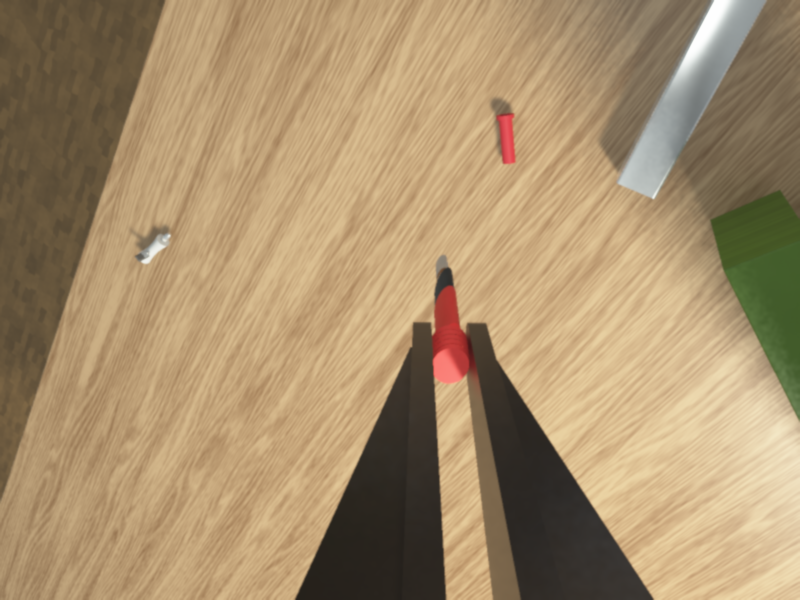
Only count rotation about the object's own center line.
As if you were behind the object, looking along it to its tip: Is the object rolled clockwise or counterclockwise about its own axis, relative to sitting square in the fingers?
clockwise

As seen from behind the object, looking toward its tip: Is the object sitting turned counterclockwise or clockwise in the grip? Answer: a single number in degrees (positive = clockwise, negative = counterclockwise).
+15

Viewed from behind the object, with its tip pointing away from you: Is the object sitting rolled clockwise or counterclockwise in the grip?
clockwise
